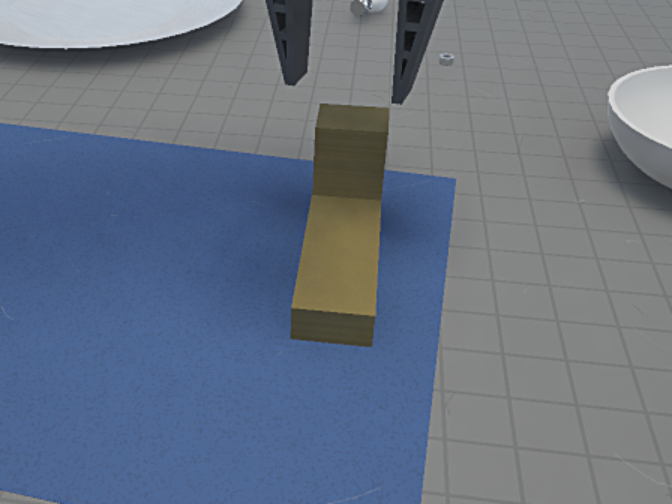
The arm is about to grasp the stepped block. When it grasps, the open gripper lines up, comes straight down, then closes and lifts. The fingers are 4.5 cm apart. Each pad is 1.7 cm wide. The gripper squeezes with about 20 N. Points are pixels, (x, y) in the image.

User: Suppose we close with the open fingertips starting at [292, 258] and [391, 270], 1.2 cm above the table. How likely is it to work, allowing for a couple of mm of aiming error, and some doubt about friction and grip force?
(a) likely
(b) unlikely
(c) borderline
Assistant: a
